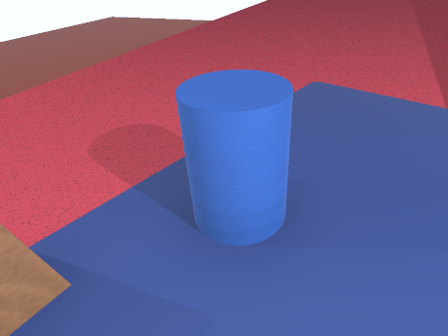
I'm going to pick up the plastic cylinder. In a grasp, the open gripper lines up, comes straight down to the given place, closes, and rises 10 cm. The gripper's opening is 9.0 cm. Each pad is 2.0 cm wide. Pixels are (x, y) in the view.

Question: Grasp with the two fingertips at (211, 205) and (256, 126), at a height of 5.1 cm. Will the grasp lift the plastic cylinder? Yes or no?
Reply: Yes
